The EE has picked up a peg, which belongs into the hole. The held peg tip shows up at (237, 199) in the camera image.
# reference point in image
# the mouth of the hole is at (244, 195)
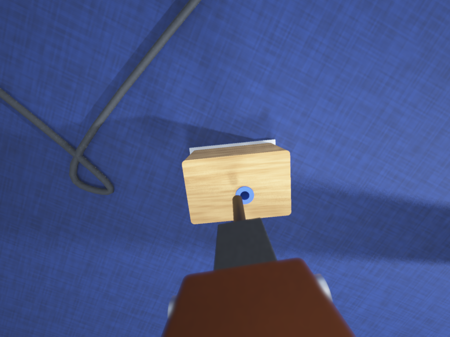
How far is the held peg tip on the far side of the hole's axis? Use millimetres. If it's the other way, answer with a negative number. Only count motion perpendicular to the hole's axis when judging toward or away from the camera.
-5

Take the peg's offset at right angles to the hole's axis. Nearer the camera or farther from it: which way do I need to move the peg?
Farther from it.

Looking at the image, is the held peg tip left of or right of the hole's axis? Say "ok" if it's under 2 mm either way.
left

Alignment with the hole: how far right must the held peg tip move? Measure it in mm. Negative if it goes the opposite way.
6

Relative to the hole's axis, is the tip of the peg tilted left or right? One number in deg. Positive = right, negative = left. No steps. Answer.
2

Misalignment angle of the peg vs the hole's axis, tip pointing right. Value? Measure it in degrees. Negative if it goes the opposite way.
2
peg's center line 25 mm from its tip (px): (239, 219)
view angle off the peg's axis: 25 degrees
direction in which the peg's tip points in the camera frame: [0.01, -0.27, 0.96]
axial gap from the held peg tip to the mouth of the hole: 15 mm
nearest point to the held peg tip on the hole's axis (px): (247, 204)
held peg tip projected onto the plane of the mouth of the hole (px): (235, 191)
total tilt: 2 degrees
